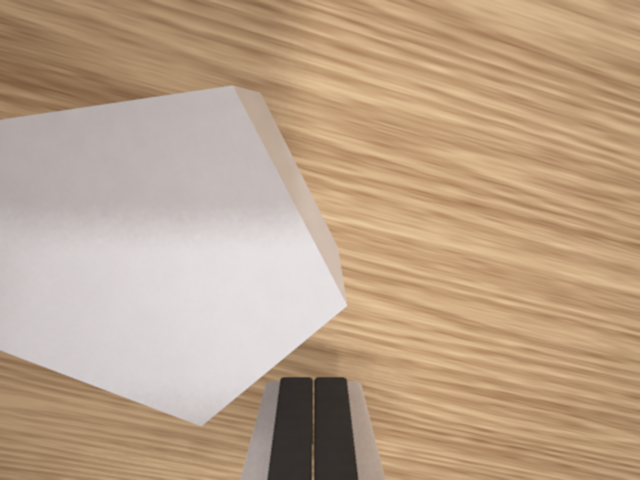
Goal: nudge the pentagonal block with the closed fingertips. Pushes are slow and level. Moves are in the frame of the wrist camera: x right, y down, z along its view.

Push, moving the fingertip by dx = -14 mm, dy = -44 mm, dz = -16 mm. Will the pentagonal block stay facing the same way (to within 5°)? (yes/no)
no

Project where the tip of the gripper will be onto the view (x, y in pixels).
(235, 212)

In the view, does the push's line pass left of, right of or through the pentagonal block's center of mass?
Right of it

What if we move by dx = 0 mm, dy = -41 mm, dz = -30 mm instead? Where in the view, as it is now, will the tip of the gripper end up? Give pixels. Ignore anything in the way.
(309, 226)

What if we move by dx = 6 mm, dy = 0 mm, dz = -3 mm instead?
(341, 412)

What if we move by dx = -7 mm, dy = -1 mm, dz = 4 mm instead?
(284, 394)

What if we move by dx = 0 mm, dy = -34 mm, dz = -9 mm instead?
(312, 263)
